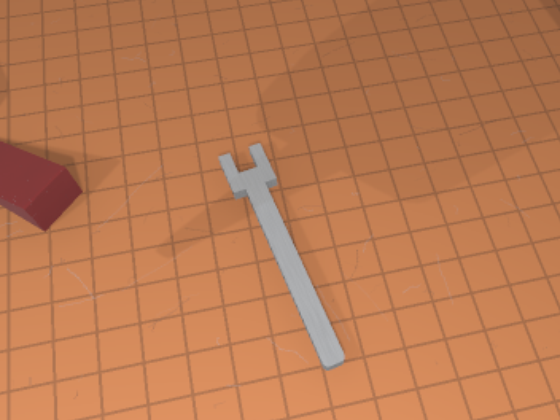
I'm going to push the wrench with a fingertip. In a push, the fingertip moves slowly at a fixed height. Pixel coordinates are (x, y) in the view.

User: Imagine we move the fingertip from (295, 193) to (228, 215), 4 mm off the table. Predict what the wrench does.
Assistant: It slides, and turns counterclockwise by about 20° (seen from above).

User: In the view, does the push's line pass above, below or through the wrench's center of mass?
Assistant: Above it
